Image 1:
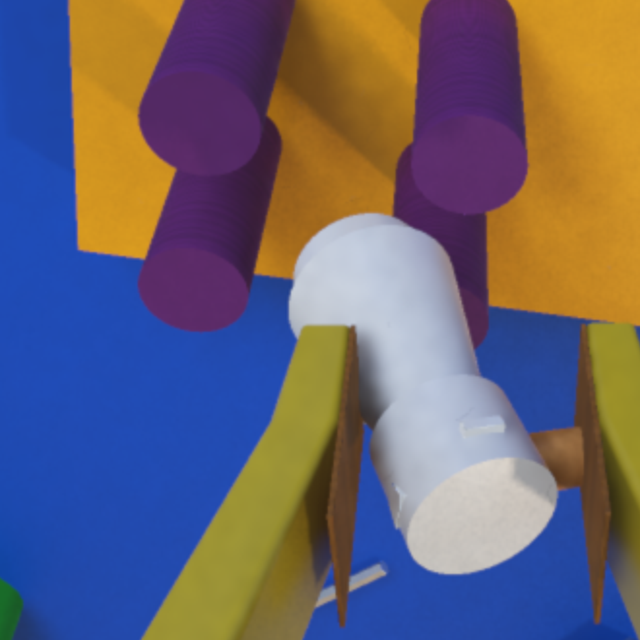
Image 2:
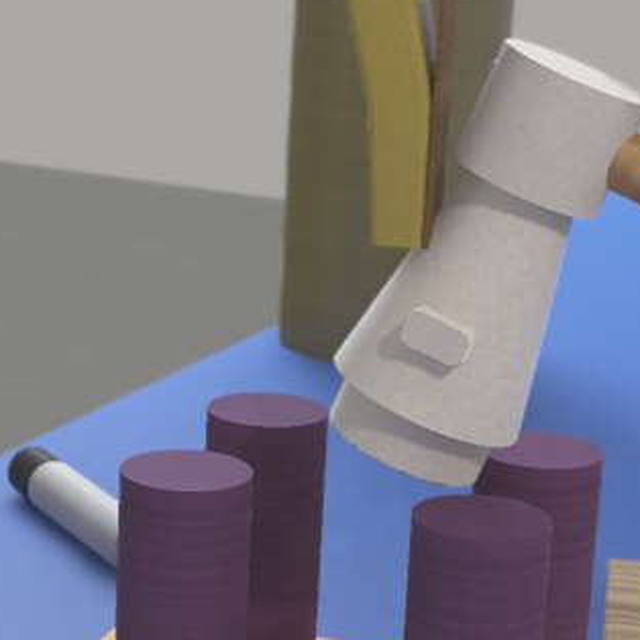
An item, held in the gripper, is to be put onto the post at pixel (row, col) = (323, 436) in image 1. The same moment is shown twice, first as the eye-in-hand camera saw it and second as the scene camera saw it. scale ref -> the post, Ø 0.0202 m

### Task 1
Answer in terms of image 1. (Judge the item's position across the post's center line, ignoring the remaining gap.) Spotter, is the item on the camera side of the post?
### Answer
Yes
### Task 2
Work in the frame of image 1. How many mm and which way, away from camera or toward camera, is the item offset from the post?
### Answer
15.1 mm toward the camera.
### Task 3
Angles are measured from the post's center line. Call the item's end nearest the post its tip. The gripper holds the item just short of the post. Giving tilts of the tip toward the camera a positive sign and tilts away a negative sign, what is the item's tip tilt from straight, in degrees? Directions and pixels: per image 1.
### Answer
-3°
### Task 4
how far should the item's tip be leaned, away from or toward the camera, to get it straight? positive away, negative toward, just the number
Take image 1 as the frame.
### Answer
-3°
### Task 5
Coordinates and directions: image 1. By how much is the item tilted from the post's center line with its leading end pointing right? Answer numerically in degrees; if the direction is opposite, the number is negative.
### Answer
-20
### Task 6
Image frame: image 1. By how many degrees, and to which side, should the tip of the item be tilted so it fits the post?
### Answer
20° to the right
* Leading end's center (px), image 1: x=359, y=269
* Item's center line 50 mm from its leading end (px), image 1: x=454, y=459
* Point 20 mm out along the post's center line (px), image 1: x=434, y=396
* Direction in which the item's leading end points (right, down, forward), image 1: [-0.37, -0.58, 0.73]
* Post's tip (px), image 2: x=481, y=516
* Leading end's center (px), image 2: x=402, y=446
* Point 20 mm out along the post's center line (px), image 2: x=491, y=383
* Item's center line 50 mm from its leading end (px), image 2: x=542, y=147
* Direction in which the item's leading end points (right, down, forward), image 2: [-0.38, 0.88, 0.29]
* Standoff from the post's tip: 0.43 cm
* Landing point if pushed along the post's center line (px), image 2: x=400, y=473
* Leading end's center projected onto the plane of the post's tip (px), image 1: x=360, y=255
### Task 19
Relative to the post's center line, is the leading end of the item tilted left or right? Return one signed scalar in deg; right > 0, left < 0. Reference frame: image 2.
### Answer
-20
